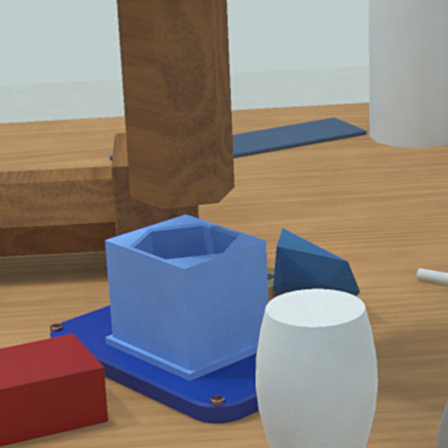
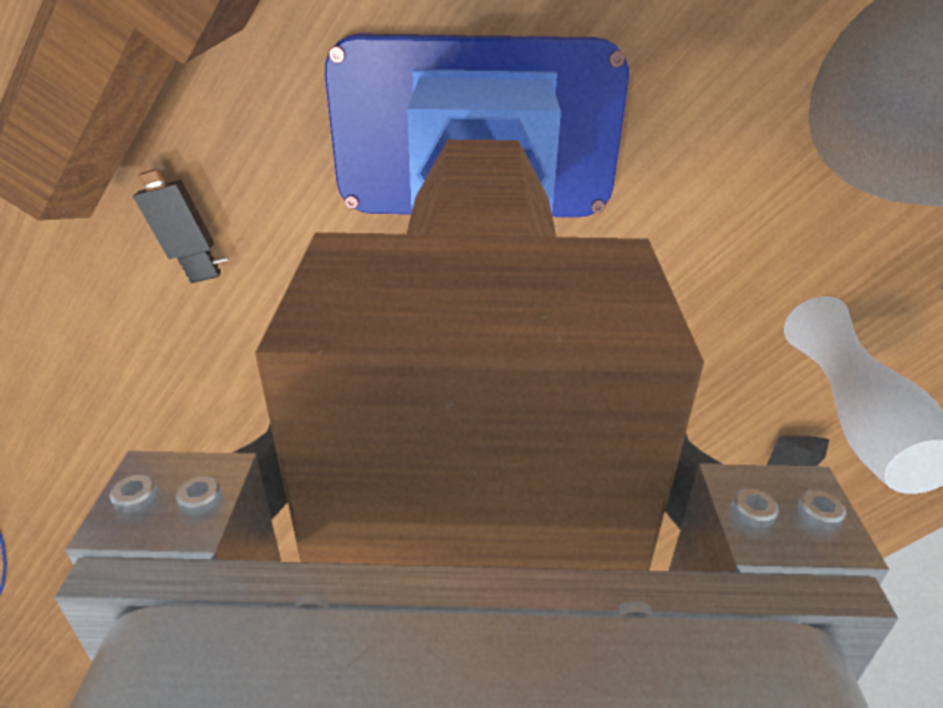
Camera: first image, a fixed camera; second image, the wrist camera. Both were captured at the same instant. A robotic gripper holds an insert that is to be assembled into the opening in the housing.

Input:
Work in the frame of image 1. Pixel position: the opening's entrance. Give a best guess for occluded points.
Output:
[185, 240]
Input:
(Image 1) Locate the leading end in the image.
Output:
[182, 192]
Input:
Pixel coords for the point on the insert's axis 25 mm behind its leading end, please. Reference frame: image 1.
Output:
[179, 126]
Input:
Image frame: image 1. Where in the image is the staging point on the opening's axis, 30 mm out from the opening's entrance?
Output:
[180, 162]
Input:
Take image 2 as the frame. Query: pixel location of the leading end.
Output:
[482, 197]
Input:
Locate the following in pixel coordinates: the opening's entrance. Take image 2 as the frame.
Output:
[482, 175]
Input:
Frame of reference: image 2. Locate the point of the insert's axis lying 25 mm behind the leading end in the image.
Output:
[481, 234]
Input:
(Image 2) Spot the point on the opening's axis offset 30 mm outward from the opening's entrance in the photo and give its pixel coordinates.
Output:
[481, 214]
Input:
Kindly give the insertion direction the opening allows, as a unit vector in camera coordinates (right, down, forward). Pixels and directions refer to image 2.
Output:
[0.02, -0.58, 0.82]
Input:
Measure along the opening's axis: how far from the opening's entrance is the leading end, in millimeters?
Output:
18.6 mm
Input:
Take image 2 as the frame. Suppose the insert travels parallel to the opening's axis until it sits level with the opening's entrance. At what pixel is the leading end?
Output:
[482, 175]
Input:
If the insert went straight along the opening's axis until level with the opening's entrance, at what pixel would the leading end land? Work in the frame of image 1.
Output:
[185, 240]
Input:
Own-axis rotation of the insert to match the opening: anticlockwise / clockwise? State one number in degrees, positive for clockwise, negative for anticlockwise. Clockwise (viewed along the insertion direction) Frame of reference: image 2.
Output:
0
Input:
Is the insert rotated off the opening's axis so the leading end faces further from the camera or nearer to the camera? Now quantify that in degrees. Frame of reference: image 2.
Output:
0 degrees
